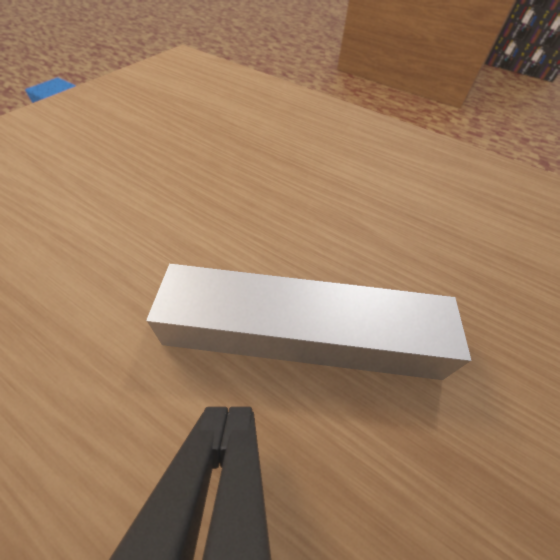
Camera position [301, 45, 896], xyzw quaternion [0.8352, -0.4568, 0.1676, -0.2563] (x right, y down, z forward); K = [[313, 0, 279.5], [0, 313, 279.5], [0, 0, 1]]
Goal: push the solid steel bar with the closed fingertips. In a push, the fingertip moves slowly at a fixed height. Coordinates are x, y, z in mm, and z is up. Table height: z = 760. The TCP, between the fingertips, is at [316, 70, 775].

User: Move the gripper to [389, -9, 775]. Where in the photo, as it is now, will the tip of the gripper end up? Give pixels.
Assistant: [488, 365]

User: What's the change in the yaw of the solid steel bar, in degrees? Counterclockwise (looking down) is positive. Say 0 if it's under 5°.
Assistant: 0
